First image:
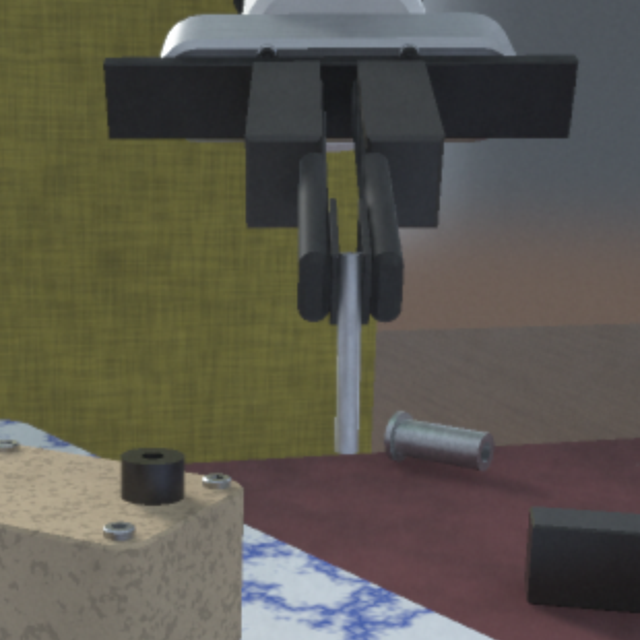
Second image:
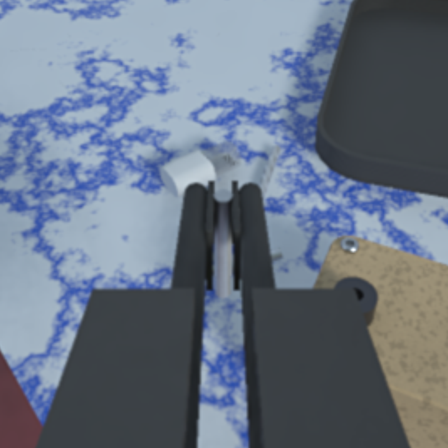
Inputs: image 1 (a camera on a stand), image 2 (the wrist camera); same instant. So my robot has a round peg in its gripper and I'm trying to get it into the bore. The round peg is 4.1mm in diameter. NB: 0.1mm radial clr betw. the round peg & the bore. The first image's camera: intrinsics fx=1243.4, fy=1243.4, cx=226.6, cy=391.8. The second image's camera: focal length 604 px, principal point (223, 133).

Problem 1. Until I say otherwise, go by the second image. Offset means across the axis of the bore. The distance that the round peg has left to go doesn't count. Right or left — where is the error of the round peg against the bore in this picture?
Left
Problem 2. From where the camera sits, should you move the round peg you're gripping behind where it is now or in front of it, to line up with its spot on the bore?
Behind
